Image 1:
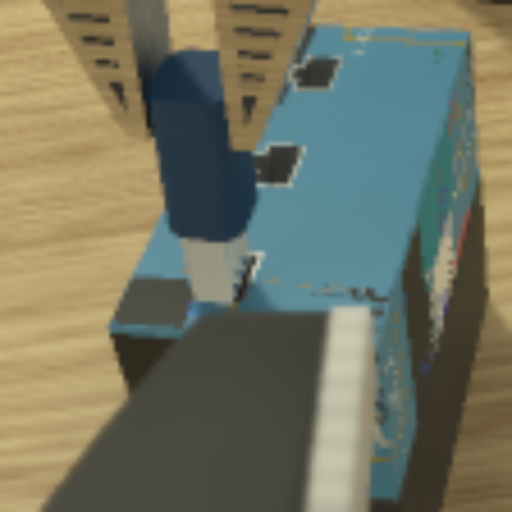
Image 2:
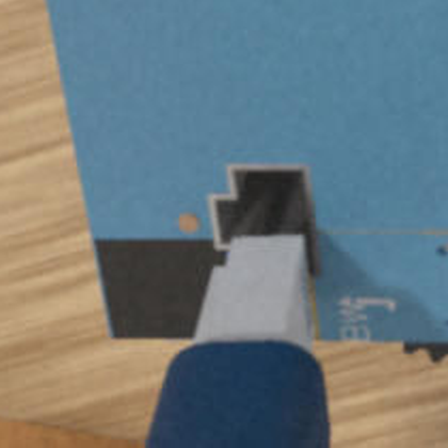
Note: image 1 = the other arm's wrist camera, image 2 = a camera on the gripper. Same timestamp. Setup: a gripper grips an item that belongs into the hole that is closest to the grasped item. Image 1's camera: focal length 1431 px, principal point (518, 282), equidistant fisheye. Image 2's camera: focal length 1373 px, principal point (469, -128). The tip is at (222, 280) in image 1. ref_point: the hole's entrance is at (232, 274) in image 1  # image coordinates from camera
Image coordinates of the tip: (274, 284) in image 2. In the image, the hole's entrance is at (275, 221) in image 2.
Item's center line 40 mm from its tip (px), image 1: (197, 91)
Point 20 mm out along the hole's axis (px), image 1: (214, 185)
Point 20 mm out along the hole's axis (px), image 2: (224, 369)
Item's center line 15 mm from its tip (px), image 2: (250, 401)
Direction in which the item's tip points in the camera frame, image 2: [0.01, -0.39, 0.92]
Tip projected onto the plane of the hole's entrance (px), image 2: (281, 263)
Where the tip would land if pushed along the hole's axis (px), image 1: (225, 293)
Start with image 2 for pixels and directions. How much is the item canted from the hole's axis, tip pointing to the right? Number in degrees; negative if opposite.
-4
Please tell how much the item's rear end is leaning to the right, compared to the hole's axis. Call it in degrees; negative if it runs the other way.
4
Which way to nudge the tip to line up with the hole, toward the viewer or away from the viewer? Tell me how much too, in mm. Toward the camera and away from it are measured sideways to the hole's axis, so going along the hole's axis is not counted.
Toward, 5 mm
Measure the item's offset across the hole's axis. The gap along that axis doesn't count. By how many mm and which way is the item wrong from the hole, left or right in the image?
2 mm right
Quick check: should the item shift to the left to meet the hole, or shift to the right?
It should shift to the left.
